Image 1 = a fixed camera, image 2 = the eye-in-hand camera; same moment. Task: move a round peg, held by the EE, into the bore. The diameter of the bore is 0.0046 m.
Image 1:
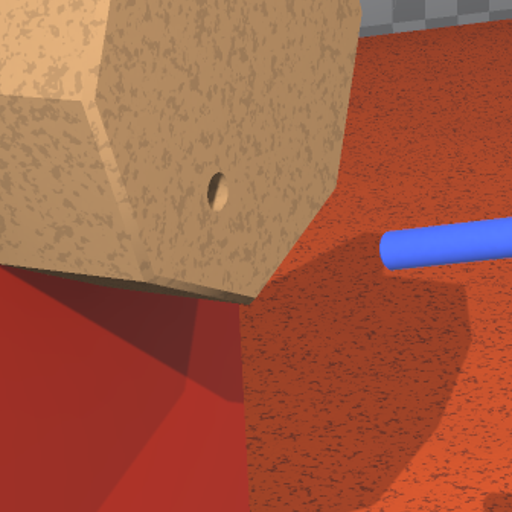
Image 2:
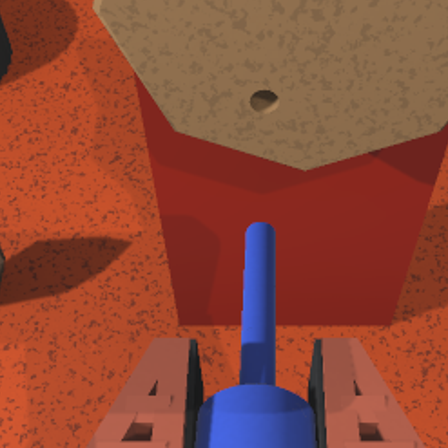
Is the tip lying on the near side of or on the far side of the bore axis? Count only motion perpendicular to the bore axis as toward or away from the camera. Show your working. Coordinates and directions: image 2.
Image 2: tip at [260, 232], bore at [264, 101]
Image 1: tip at [387, 251], bore at [217, 192]
Let g be the gap along the axis, d the offset away from image 2's camera, and s the offset to the right in image 2
s ≈ -0.7 mm
In image 2 it looks 17.9 mm out along the axis: 0.65 g + 0.76 d = 17.9
In image 1 it looks 4.6 mm across the axis (down is positive): 0.96 d - 0.29 s = 4.6
Solving: g = 22.2 mm, d = 4.6 mm
Final answer: Far side
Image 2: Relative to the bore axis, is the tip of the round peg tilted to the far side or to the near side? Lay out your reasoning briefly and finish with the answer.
If it were straight, the round peg would be seen about 51° from end-on
It's seen about 39° from end-on
Its back end leans 51 - 39 = 12° to the near side, so its tip points to the far side
Final answer: Far side
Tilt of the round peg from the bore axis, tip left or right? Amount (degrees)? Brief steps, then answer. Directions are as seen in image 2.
Tip at [260, 232]
30 mm back along its center line: [257, 392]
If it were straight, that would be at [261, 418]
The difference has a component of 4.2 px left
At about 8.14 px/mm, that's 4.2 / 8.14 = 0.5 mm
Its back end leans asin(0.5 / 30) = 1° that way, so its tip points right
Final answer: 1 deg right
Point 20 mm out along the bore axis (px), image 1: [372, 207]
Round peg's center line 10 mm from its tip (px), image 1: [467, 242]
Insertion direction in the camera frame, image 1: [-0.90, -0.11, 0.43]
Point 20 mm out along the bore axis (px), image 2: [265, 200]
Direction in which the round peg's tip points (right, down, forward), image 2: [0.02, -0.77, 0.64]
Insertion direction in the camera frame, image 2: [0.00, -0.88, 0.47]
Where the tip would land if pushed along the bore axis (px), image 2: [260, 125]
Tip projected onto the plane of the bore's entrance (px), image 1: [217, 232]
